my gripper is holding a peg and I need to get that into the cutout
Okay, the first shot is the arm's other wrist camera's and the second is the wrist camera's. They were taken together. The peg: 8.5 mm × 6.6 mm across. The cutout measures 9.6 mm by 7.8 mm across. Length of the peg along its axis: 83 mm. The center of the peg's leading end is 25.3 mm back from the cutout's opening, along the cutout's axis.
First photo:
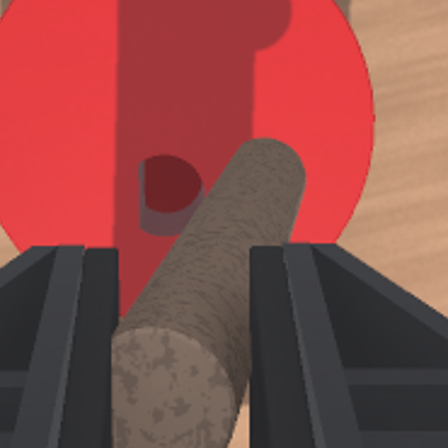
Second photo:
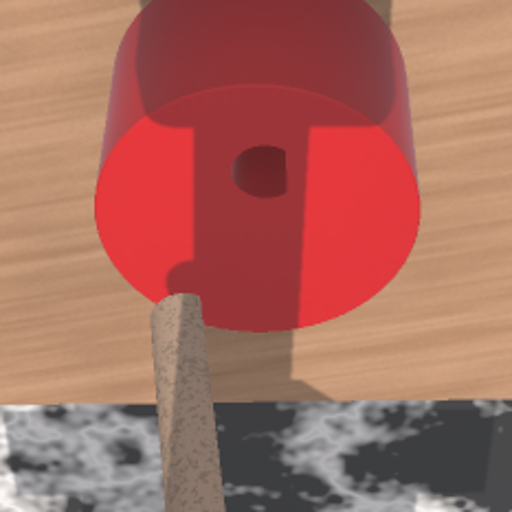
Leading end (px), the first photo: [264, 178]
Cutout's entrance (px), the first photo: [164, 195]
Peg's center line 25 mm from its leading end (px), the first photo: [245, 220]
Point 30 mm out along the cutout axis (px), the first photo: [160, 226]
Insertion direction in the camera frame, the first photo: [0.04, 0.02, 1.00]
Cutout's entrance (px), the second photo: [265, 172]
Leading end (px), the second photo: [182, 316]
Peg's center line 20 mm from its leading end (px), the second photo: [193, 423]
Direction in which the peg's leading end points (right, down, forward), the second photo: [-0.16, -0.64, 0.75]
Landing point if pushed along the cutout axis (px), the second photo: [191, 194]
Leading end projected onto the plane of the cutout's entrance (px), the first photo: [254, 158]
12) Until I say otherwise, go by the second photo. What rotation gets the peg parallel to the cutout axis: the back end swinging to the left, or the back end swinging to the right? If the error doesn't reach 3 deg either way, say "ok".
Left
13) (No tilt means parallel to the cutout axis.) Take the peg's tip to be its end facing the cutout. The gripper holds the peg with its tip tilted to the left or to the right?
The tip is tilted to the left.
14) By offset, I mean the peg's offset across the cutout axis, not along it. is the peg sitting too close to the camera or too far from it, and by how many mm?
too far from the camera, 5 mm
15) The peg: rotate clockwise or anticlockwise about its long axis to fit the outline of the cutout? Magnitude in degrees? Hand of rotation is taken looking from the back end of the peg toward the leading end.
1 deg anticlockwise
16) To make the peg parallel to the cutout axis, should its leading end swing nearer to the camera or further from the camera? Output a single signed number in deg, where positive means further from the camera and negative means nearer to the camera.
-3
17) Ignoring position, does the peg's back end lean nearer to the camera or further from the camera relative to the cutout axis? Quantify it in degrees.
3 deg nearer
